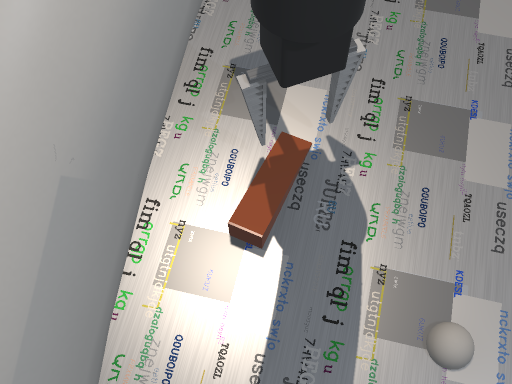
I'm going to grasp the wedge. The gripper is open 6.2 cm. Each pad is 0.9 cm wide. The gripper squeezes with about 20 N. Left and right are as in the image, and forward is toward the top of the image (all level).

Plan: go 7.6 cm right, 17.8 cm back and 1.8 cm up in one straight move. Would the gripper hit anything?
No.
